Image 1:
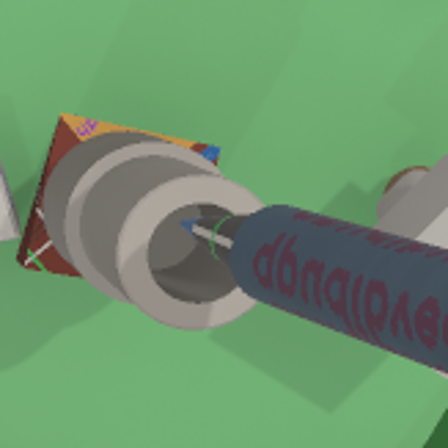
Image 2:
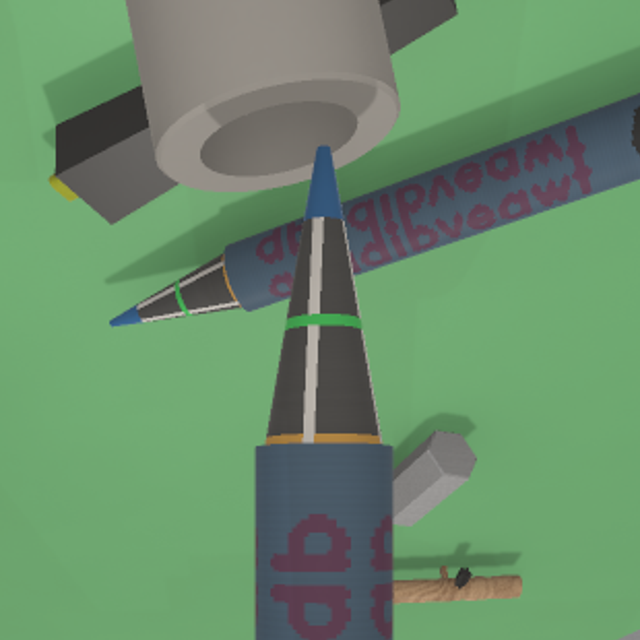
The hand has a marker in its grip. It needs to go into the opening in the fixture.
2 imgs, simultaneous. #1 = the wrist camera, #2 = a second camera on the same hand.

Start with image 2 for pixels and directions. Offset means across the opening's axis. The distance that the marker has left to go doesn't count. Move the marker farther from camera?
No
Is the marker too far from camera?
Yes
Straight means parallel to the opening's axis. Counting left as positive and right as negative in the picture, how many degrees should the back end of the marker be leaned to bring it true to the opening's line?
-11°
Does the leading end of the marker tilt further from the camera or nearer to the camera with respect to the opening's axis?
Nearer
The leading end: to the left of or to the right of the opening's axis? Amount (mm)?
3.7 mm right
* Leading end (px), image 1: [184, 223]
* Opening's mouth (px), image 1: [200, 253]
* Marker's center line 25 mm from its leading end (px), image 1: [272, 252]
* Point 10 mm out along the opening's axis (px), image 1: [218, 264]
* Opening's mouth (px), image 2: [278, 141]
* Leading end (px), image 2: [323, 148]
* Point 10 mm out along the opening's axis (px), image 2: [301, 253]
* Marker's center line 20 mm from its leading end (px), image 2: [323, 375]
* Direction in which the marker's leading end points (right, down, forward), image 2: [0.00, -1.00, 0.00]
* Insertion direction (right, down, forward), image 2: [-0.19, -0.98, 0.09]
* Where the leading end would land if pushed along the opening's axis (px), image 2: [323, 145]
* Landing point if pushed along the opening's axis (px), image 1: [183, 223]
